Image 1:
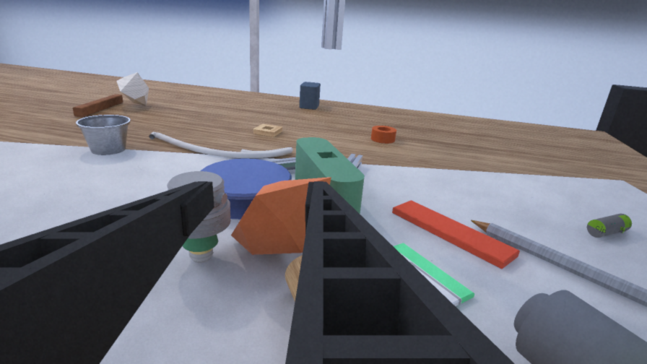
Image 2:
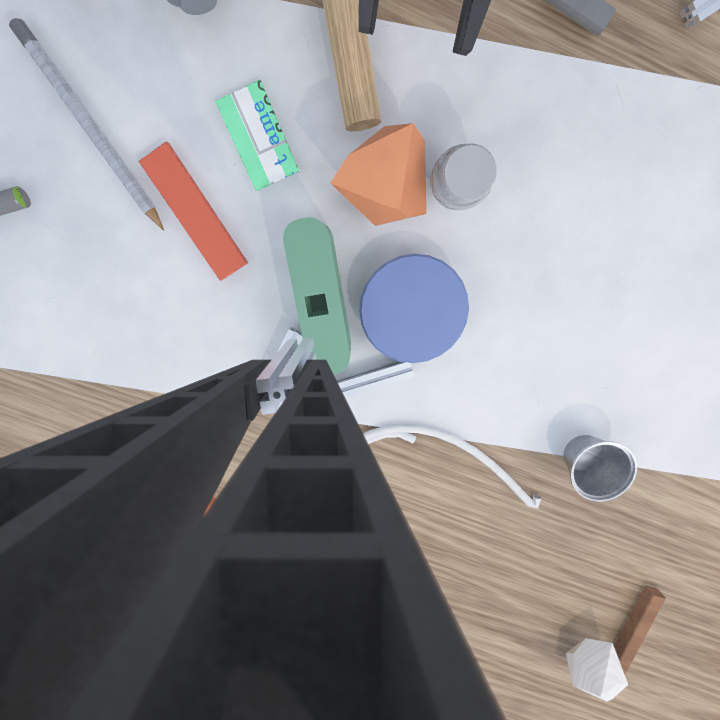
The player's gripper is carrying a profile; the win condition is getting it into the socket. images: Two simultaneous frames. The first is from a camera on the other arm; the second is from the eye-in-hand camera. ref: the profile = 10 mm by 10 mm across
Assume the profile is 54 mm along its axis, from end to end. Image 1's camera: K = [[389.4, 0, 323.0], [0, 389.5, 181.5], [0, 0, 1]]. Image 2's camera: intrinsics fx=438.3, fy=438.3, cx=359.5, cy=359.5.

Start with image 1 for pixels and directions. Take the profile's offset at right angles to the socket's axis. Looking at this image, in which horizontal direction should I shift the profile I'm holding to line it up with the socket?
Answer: To the right.
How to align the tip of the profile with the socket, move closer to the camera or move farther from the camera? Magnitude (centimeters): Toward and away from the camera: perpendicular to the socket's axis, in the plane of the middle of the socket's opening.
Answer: Closer, 0.91 cm
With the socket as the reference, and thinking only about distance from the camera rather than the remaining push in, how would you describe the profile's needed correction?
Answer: Closer to the camera
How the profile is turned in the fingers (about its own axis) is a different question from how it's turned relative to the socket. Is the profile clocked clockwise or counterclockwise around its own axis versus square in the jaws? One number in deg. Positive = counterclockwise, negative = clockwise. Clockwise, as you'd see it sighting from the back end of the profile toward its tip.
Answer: 8
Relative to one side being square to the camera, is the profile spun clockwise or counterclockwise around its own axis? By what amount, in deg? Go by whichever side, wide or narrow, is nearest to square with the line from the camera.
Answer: Hard to tell from this view: somewhere between 8° clockwise and 22° counterclockwise. A closer look or another angle would help.
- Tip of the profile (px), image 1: (331, 48)
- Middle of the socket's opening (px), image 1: (327, 154)
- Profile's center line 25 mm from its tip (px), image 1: (334, 4)
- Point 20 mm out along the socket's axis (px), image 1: (329, 126)
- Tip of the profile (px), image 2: (302, 350)
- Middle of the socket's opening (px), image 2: (316, 305)
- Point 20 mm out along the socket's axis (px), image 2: (312, 310)
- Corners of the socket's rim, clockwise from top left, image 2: (304, 296), (325, 293), (328, 314), (308, 317)
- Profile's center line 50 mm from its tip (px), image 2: (279, 390)
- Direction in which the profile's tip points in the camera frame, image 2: [0.00, -0.24, 0.97]
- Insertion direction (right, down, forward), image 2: [0.00, -0.24, 0.97]
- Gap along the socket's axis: 6.71 cm
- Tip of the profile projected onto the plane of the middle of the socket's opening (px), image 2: (318, 322)
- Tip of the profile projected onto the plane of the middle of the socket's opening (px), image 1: (324, 150)
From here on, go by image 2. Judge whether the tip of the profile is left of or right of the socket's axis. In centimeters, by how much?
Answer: Right, 0.06 cm
